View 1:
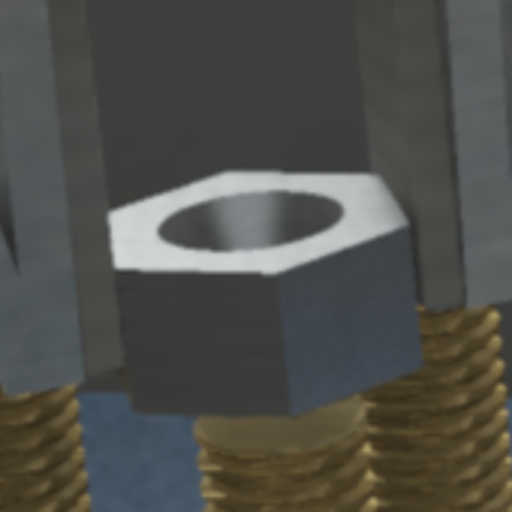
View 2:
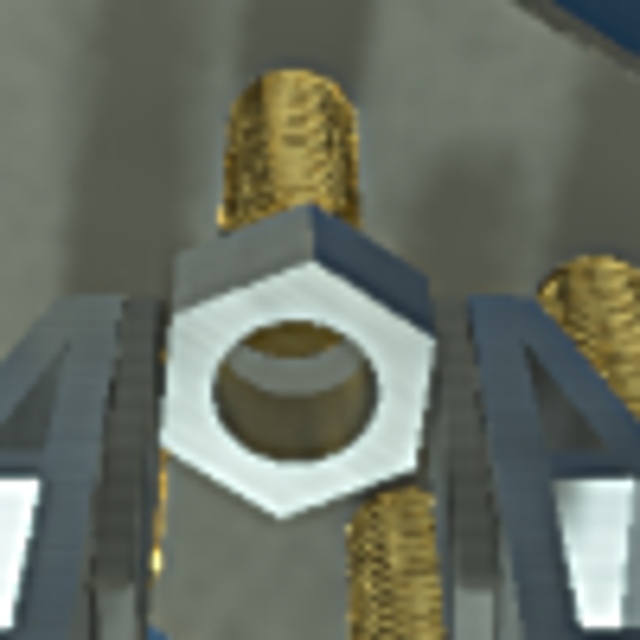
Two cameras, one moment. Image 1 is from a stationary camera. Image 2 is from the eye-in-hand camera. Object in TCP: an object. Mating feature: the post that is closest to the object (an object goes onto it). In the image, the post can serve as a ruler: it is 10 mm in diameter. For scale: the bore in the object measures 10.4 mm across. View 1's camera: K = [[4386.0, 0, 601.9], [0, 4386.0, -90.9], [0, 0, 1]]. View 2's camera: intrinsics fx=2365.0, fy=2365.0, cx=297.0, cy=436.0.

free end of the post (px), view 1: (279, 413)
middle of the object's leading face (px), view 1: (266, 366)
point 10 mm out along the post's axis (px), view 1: (261, 242)
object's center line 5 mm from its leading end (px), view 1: (257, 280)
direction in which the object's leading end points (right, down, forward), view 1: [0.08, 0.96, 0.25]
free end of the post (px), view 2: (290, 297)
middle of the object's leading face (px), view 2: (295, 325)
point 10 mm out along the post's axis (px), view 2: (290, 375)
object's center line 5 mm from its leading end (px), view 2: (295, 364)
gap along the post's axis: 2.7 mm
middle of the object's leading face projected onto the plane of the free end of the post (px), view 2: (295, 305)
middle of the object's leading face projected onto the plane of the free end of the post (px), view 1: (271, 411)
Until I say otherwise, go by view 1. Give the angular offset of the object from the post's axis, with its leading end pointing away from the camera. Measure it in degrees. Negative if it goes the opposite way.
0
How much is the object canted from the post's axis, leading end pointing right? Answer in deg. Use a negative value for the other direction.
0
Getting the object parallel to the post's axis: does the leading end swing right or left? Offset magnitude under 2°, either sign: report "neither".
neither
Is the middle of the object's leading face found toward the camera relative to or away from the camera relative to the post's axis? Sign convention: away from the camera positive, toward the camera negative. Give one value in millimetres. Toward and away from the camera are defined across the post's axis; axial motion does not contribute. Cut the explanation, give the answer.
0.5
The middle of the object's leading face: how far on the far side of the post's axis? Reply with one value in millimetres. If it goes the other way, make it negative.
0.5
